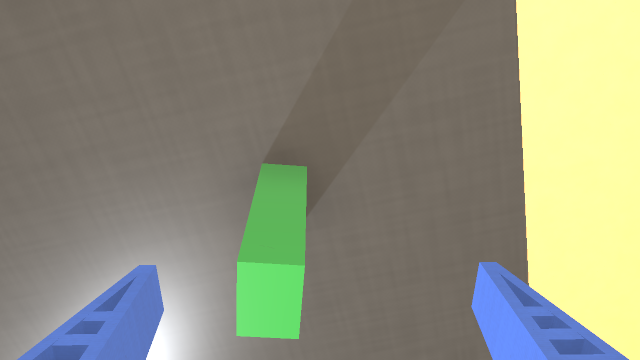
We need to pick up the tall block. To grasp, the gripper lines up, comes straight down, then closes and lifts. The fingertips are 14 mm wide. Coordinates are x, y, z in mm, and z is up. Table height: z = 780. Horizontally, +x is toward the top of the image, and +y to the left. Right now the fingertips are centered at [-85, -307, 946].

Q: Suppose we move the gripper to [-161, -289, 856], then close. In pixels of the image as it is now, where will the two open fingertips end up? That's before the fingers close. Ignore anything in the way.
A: [201, 296] and [359, 294]

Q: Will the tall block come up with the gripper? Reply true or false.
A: true
